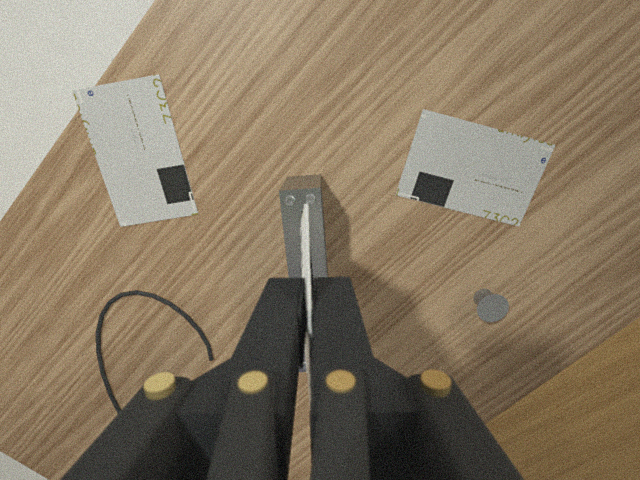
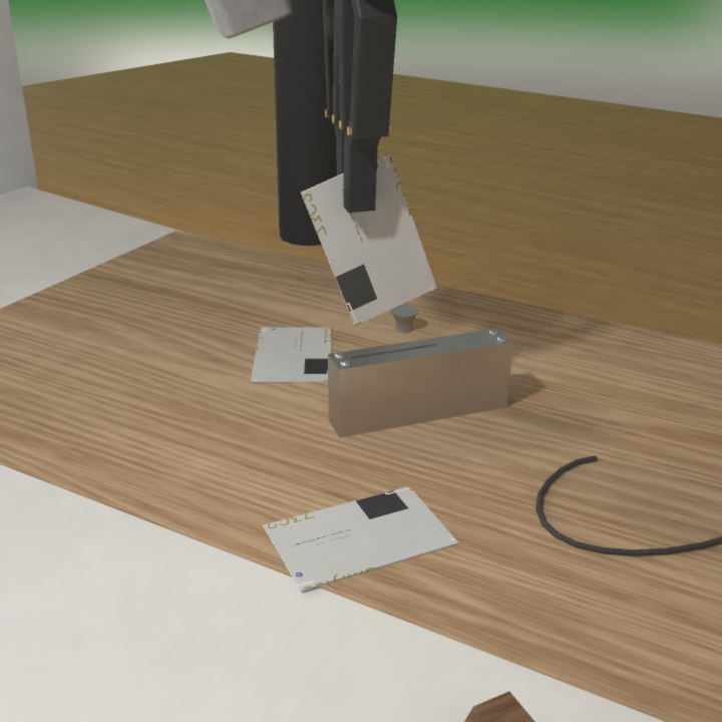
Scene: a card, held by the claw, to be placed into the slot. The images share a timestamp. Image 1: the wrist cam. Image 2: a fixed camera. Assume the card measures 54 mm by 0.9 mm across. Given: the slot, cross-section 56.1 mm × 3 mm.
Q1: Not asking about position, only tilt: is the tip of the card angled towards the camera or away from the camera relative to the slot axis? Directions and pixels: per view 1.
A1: away
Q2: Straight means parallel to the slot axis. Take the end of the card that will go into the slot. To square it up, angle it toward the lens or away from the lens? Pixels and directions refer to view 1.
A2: Toward the lens
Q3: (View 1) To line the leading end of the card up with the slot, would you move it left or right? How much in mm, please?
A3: 2 mm right
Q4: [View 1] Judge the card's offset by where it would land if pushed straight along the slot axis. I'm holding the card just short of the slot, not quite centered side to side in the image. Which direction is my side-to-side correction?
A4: Rightward.
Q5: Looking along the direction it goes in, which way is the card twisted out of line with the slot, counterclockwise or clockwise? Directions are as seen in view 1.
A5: It's twisted 3° clockwise out of line.
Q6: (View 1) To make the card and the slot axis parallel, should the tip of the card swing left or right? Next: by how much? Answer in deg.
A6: 2 degrees right
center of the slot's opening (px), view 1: (308, 260)
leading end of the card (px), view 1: (303, 282)
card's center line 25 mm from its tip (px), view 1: (304, 288)
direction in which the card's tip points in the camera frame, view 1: [-0.07, 0.02, 1.00]
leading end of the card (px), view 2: (395, 306)
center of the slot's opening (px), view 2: (395, 351)
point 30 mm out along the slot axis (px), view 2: (396, 305)
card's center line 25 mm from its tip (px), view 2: (382, 269)
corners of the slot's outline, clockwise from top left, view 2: (350, 356), (436, 343), (438, 345), (352, 358)
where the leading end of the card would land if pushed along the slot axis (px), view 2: (394, 352)
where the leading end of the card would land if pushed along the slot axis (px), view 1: (306, 258)
